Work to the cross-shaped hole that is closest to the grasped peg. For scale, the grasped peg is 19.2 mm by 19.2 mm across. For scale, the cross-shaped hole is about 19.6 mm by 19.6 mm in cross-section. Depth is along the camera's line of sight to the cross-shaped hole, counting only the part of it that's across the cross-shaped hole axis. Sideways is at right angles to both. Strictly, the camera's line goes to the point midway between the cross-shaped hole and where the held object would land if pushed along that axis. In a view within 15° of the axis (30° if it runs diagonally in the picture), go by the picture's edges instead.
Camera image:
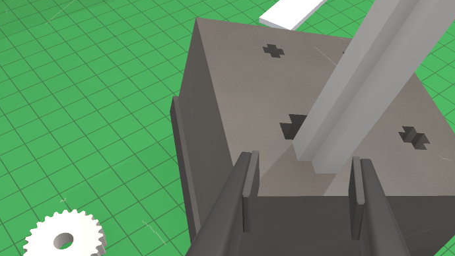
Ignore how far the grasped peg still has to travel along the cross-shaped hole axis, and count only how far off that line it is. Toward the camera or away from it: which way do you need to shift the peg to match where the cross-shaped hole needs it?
Away

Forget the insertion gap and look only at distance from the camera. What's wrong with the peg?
Too close to the camera.

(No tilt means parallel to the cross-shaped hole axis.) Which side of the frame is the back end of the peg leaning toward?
Right

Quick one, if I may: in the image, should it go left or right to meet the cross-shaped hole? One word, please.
left

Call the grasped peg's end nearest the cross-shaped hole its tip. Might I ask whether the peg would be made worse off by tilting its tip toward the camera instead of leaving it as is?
No

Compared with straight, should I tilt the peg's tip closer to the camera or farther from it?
Closer to the camera.

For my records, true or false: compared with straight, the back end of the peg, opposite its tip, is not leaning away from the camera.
True
